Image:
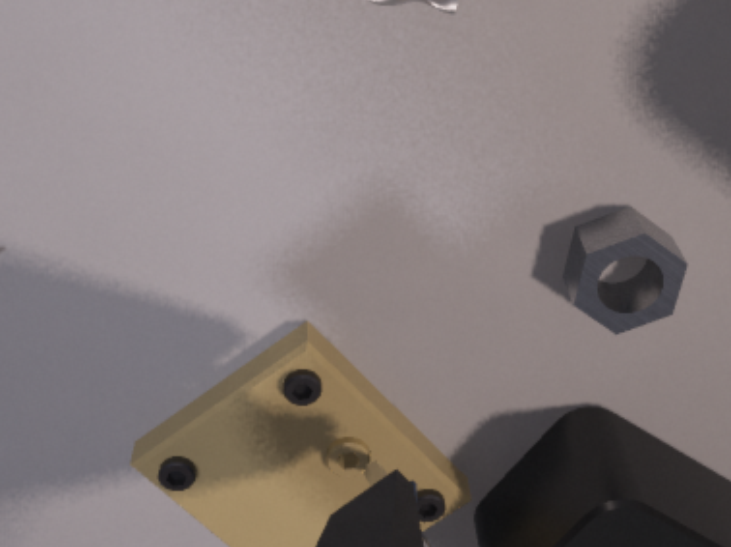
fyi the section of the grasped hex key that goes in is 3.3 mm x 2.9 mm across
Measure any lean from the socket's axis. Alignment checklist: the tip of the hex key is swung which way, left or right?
left

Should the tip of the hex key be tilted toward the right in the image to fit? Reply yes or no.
yes

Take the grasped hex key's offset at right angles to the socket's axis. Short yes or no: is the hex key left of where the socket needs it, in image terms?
No
